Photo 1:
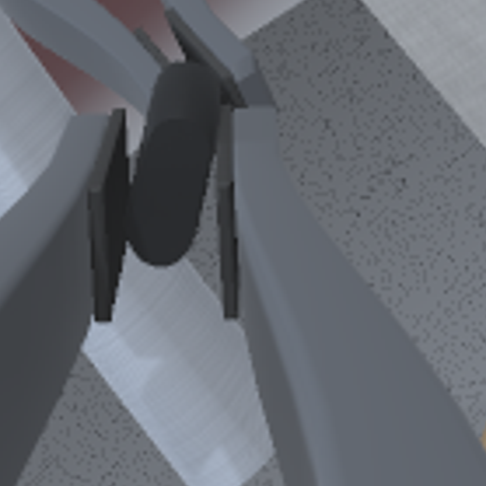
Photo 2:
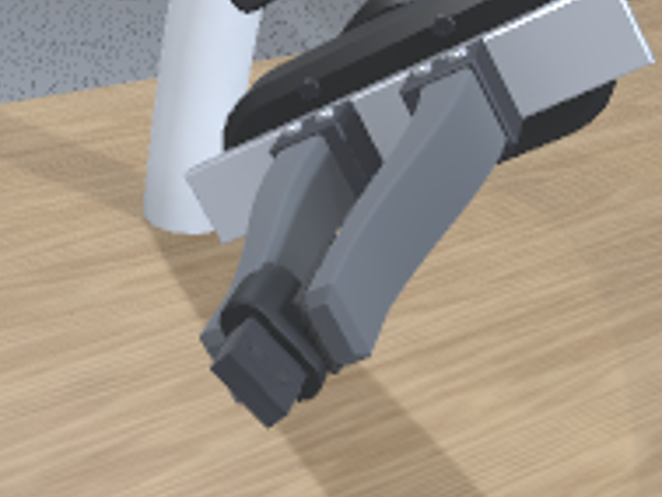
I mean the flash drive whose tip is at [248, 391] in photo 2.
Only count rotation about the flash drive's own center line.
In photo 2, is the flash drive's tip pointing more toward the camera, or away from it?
Toward
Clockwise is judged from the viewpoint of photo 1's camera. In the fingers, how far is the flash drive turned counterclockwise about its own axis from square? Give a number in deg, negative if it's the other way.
-16
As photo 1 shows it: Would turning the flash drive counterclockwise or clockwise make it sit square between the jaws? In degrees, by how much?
Counterclockwise, 16°
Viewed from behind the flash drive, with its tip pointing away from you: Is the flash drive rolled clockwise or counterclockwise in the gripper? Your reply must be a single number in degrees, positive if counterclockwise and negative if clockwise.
-16
